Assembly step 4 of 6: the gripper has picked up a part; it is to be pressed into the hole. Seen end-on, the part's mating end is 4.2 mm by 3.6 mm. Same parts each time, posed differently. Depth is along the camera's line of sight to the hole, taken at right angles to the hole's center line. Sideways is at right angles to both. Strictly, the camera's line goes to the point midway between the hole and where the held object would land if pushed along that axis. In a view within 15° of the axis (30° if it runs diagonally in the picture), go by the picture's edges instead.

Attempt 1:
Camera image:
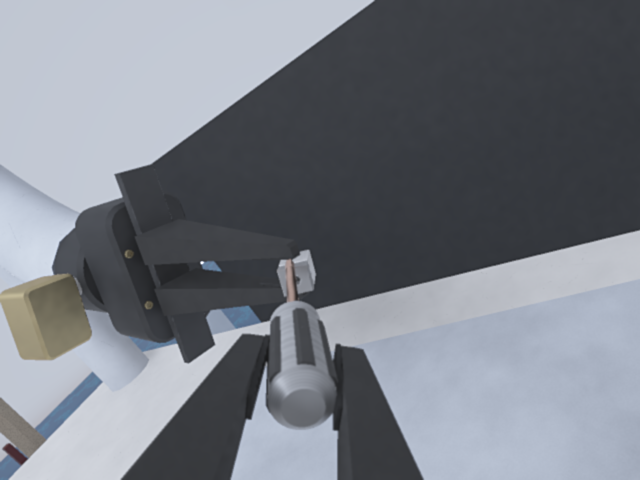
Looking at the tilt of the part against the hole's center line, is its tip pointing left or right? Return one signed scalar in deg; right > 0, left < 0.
-7
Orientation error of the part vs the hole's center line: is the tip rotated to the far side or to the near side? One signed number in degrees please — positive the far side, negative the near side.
3
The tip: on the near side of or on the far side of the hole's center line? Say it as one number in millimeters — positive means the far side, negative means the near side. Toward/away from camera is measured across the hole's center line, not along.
-8

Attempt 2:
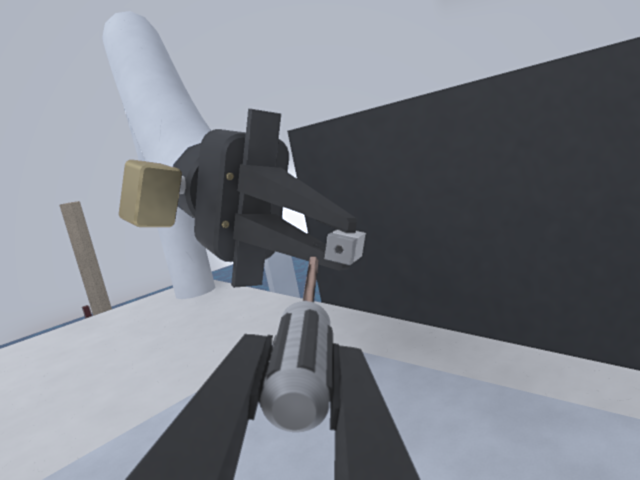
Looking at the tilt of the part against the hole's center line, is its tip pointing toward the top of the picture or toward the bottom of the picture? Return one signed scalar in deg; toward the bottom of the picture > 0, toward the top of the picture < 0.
-15
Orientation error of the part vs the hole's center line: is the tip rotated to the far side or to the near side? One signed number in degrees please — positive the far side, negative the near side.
13
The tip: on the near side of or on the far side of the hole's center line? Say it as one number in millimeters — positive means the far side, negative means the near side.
2

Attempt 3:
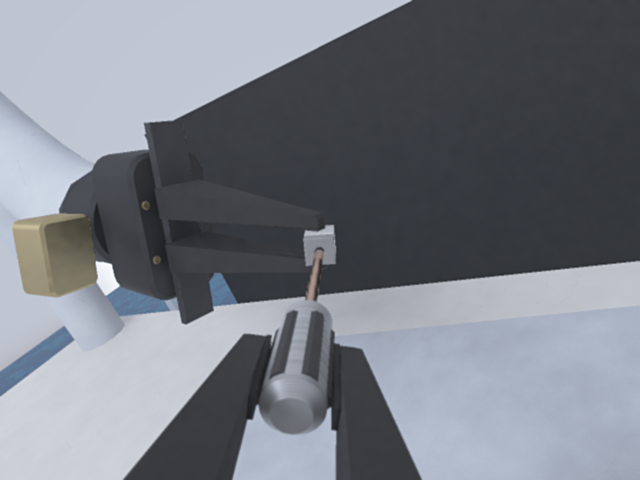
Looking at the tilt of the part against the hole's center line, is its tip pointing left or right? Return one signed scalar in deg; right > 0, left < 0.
1
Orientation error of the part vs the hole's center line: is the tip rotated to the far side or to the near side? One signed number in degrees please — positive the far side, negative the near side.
-3
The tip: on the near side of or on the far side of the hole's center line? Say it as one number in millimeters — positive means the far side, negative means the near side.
-1

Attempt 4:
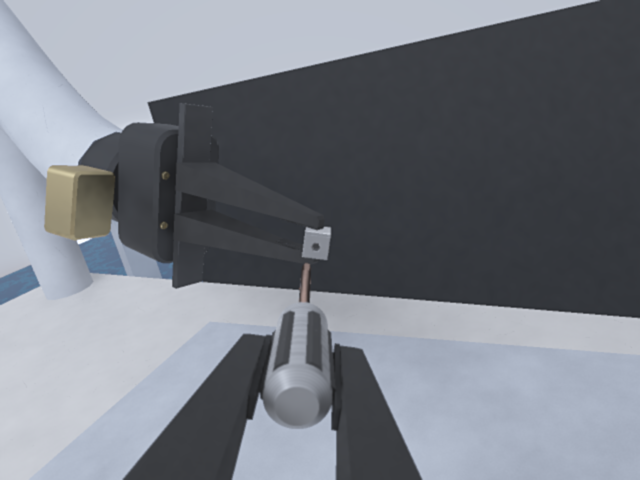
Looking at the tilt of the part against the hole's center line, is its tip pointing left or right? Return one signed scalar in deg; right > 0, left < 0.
-1
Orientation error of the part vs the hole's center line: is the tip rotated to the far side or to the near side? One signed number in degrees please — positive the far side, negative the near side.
2
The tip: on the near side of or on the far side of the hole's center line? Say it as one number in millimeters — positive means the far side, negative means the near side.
-3

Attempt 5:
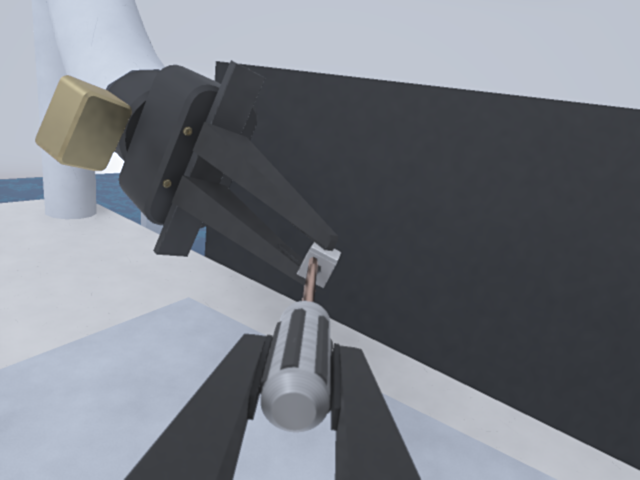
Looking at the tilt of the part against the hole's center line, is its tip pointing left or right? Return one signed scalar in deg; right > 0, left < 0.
-7
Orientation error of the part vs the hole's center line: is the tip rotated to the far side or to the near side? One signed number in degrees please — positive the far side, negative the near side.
0
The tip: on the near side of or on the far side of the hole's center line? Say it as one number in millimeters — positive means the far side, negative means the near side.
-4

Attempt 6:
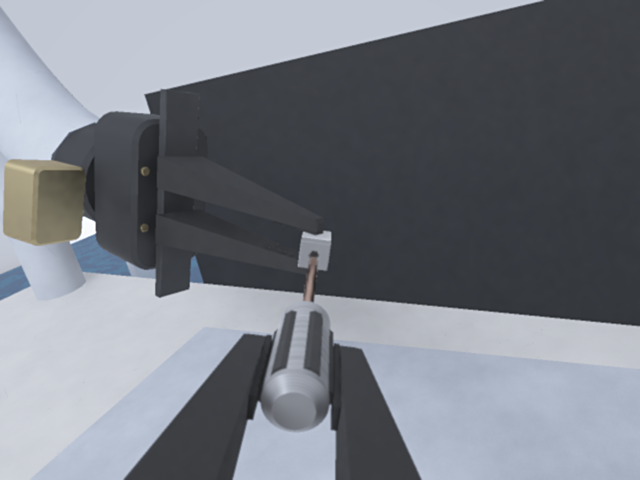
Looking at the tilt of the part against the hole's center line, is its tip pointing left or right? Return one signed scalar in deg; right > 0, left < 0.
0
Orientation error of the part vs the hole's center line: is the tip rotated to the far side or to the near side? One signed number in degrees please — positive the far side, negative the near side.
0
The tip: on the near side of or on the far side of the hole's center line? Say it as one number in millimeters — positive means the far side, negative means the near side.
0

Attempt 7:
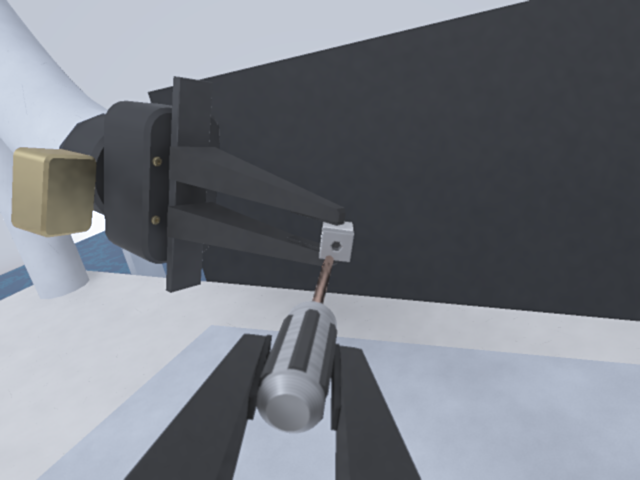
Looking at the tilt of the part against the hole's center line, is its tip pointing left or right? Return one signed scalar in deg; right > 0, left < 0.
5
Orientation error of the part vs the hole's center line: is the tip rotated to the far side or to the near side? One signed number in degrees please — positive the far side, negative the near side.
-1
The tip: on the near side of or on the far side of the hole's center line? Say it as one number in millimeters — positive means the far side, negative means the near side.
6

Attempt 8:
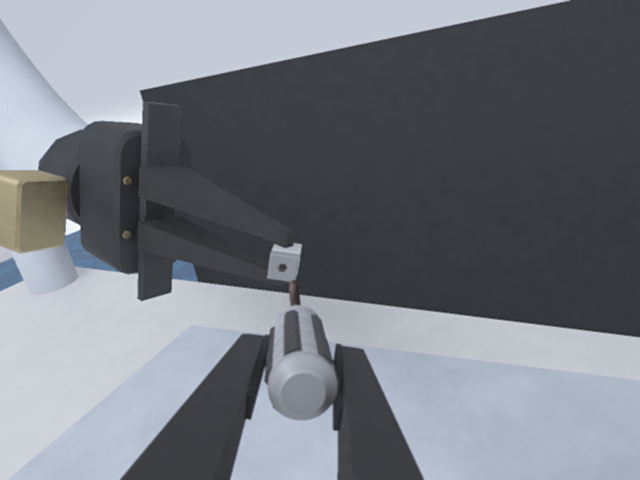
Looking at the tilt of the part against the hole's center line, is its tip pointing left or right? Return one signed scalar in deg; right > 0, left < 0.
-4
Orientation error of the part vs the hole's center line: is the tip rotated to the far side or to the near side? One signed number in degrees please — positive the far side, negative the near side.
10
